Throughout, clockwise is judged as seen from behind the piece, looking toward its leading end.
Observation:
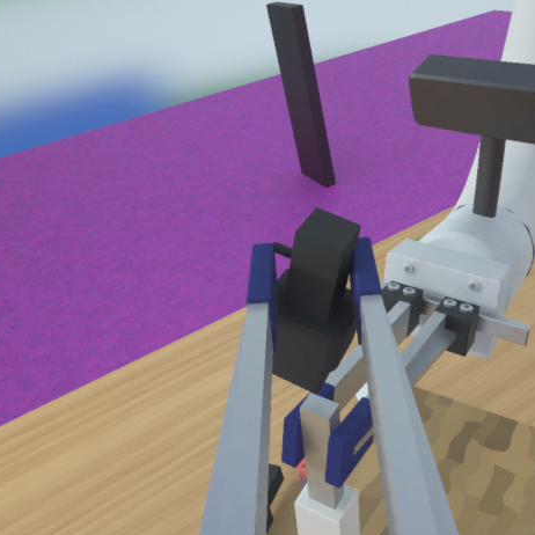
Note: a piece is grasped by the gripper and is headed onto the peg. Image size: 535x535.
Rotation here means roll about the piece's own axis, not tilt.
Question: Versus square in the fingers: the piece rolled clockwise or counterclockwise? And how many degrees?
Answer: Clockwise, 28°

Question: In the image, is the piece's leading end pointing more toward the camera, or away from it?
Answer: Away

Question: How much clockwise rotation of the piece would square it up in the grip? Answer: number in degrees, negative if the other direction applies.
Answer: -28
